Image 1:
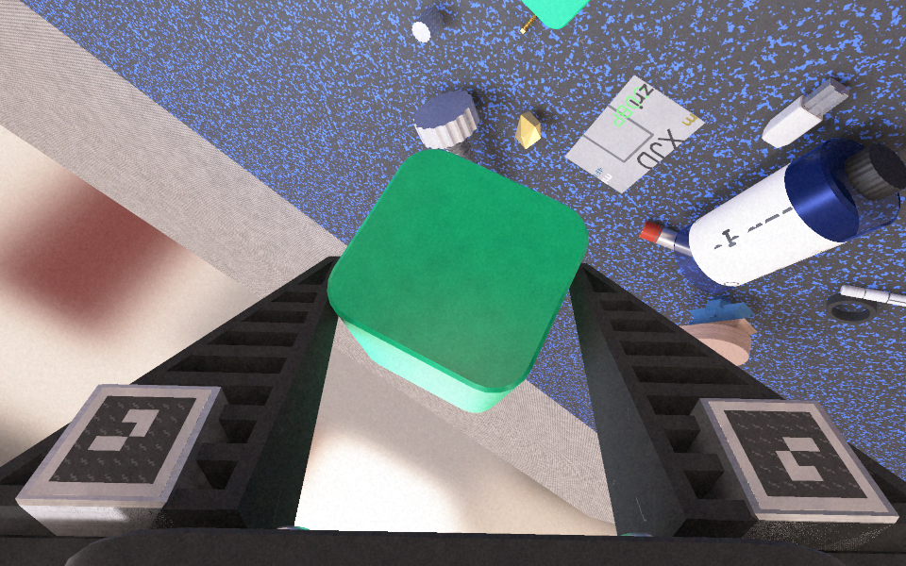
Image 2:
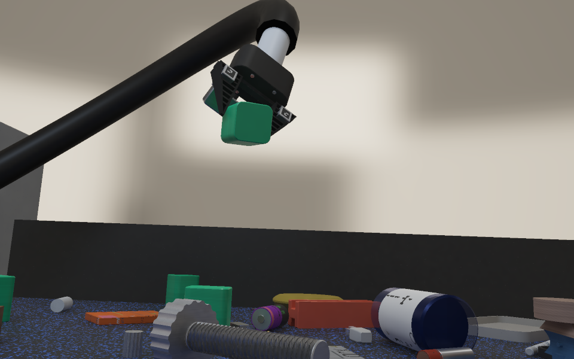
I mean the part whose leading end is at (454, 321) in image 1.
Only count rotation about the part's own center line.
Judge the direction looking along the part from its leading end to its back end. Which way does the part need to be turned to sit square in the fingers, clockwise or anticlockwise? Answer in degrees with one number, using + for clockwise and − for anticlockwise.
26
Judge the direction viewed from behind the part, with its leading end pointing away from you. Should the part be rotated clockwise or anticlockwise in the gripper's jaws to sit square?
Anticlockwise
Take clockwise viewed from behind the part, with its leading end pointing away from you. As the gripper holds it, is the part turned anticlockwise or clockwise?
Clockwise
